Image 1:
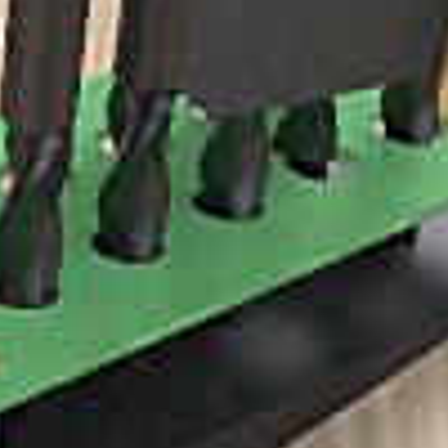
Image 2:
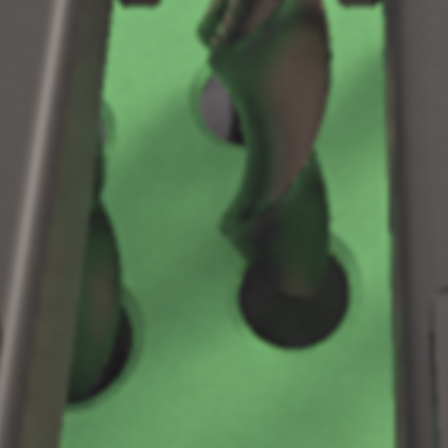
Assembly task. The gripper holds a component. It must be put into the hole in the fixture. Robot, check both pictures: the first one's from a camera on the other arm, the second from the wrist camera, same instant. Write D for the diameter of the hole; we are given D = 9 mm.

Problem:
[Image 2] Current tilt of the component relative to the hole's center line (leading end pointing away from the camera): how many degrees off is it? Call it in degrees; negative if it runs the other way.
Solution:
0
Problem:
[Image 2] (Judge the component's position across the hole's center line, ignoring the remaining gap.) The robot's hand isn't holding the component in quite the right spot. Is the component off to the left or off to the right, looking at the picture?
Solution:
It's off to the left.
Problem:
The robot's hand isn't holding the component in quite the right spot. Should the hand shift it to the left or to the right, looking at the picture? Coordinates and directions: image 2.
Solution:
It should shift it to the right.
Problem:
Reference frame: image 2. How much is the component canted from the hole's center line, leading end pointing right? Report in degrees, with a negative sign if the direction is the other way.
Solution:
0
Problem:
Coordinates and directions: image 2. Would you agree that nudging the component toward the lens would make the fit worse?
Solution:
No
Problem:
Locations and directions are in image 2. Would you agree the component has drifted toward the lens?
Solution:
No
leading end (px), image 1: [301, 152]
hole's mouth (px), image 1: [321, 160]
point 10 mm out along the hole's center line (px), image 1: [333, 93]
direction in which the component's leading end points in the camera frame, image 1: [-0.07, 0.84, 0.54]
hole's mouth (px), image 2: [294, 287]
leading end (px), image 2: [275, 256]
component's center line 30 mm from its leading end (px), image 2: [268, 33]
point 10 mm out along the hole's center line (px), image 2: [292, 220]
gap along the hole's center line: 0.2 mm
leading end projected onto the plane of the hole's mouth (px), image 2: [275, 258]
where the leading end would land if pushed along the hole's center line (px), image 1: [301, 153]
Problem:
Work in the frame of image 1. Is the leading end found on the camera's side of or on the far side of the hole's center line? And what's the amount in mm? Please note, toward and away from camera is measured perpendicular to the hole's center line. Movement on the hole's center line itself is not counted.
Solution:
far side, 0.9 mm
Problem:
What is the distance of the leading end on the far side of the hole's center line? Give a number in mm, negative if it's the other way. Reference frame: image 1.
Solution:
0.9
